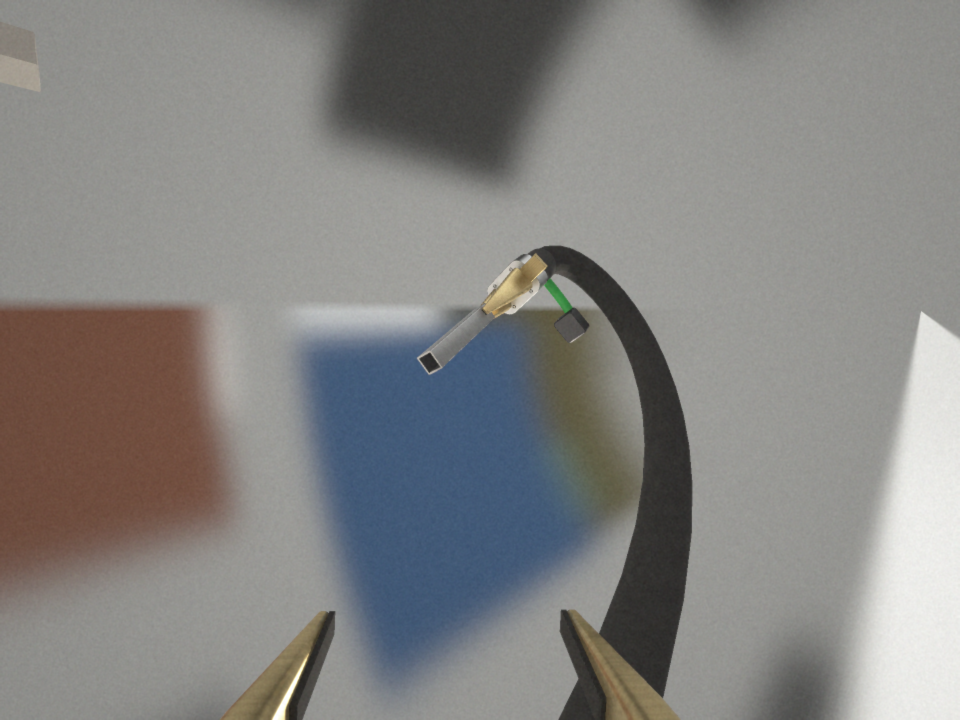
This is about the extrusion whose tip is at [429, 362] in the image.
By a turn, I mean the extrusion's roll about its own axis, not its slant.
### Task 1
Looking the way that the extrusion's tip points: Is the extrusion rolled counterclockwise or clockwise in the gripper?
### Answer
Counterclockwise
